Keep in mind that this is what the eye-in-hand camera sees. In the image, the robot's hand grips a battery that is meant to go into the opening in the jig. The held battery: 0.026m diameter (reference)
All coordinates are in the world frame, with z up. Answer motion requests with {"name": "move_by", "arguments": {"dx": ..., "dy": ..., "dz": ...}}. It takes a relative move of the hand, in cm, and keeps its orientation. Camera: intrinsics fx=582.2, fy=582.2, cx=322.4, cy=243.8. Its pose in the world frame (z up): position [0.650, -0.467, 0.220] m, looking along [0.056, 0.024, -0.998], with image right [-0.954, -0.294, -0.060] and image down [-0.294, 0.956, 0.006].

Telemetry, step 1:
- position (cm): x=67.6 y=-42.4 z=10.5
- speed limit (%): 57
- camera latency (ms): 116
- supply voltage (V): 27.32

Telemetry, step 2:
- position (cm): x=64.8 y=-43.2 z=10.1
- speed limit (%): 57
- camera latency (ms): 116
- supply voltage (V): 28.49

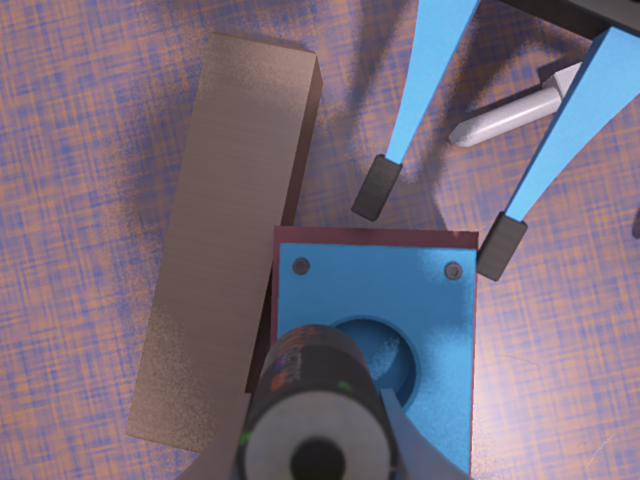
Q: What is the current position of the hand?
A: x=64.8 y=-43.2 z=10.1
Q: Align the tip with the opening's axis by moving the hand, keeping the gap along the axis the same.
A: {"name": "move_by", "arguments": {"dx": -1.1, "dy": -0.4, "dz": 0.0}}
